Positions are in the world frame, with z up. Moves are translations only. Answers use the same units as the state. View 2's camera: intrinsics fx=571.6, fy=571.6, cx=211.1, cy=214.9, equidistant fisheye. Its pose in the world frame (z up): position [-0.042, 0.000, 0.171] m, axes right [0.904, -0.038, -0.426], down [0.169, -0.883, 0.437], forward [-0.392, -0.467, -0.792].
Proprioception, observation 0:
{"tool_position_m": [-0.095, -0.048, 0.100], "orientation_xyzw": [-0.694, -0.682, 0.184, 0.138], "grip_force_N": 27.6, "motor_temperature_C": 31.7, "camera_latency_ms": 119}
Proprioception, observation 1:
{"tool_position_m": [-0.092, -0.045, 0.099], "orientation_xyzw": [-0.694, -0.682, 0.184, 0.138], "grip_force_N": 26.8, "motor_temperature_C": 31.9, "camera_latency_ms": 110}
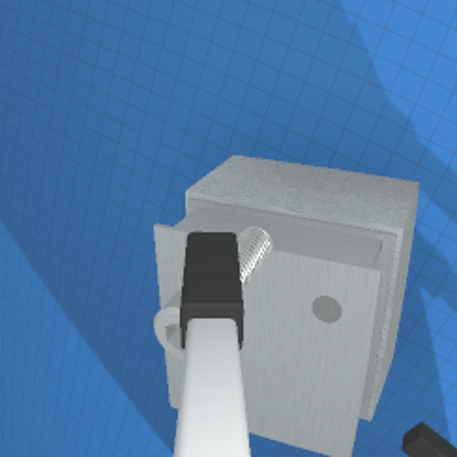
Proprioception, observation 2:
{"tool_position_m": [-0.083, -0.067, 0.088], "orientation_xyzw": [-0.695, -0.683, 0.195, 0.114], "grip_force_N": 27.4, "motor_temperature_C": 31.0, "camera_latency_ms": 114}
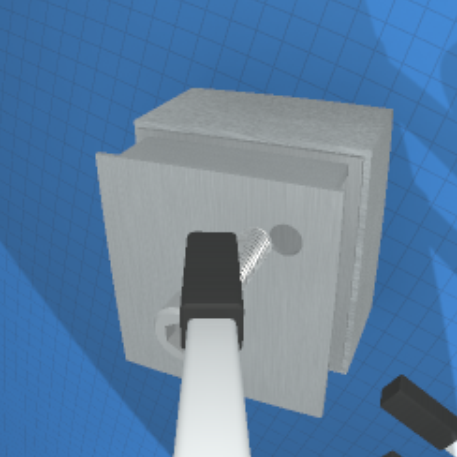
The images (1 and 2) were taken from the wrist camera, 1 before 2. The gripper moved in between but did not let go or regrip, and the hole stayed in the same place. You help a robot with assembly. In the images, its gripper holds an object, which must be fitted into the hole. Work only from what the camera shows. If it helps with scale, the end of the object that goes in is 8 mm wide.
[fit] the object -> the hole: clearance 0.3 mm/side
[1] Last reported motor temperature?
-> 31.0 C

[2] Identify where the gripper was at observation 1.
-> [-0.092, -0.045, 0.099]
